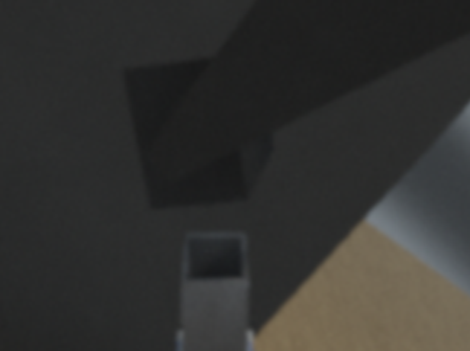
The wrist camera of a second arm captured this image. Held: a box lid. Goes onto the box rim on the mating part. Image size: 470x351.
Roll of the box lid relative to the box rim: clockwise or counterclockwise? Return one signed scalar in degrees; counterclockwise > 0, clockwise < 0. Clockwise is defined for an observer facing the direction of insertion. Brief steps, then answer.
Across its leading end, its midline runs from (171, 181) to (262, 173)
Matched to the box rim, that would run from (170, 185) to (262, 170)
So it's rolled about 12° clockwise
=> -12
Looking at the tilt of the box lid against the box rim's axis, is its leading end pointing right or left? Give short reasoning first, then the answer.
Leading end at (216, 177)
20 mm back along its center line: (194, 55)
If it were straight, that would be at (218, 53)
The difference has a component of 23.4 px left
At about 6.55 px/mm, that's 23.4 / 6.55 = 3.6 mm
Its back end leans asin(3.6 / 20) = 10° that way, so its leading end points right
=> Right
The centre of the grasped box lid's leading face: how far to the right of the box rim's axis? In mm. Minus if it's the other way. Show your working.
Leading end at (216, 177), box rim at (215, 256)
Gap along the axis ≈ 13.6 mm
Pushed straight on, it lands at (215, 256)
Its miss has a component of 0.1 px left
Scale that way ≈ 6.07 px/mm
Offset = 0.1 / 6.07 = 0.0 mm
=> 0.0
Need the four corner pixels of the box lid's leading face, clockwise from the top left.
(189, 157), (274, 149), (248, 201), (150, 210)
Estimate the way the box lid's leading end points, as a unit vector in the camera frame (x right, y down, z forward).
[0.15, 0.90, 0.40]
